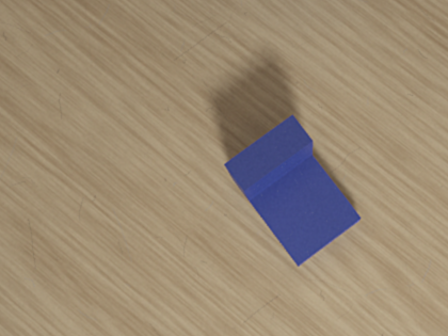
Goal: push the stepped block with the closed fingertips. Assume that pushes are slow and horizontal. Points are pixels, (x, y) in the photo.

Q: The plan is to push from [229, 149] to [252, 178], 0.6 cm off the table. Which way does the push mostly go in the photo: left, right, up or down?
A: down

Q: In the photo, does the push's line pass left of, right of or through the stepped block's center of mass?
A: Left of it

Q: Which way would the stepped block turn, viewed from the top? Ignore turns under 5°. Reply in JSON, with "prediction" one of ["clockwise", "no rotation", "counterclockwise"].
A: {"prediction": "counterclockwise"}
